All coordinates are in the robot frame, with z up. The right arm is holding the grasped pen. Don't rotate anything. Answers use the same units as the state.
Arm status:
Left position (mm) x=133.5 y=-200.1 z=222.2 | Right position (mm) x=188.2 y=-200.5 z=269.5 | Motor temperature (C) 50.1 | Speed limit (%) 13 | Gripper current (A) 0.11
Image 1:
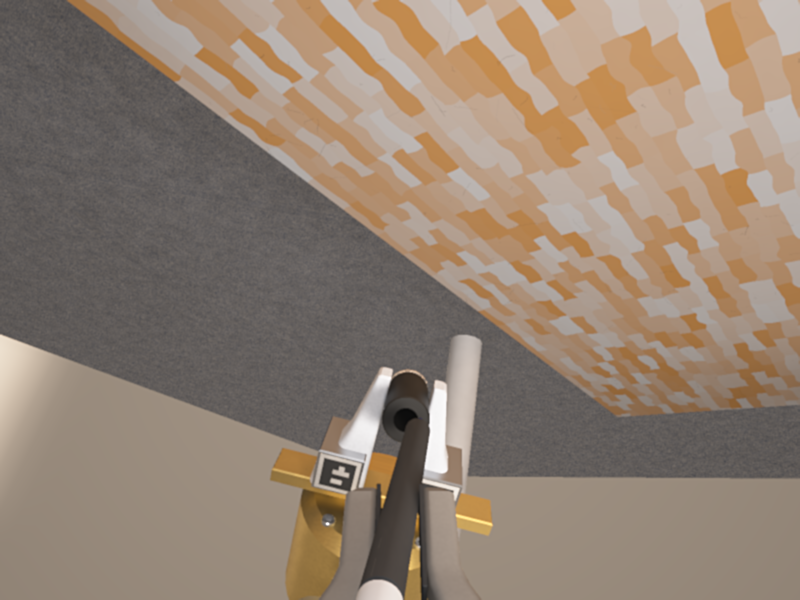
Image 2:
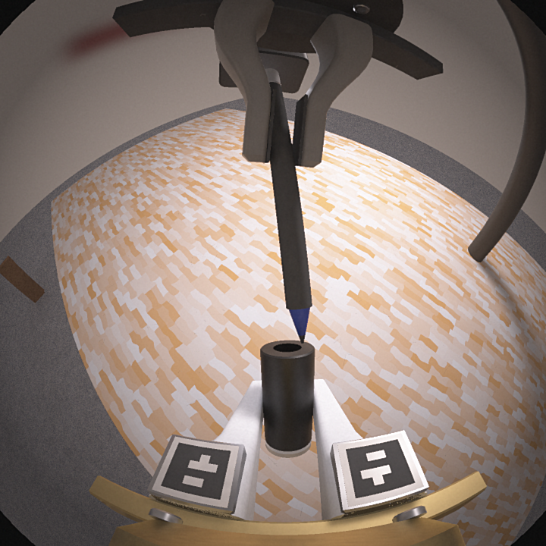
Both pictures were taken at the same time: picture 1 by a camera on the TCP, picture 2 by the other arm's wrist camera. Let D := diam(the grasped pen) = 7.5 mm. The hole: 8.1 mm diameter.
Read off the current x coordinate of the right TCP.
188.2 mm
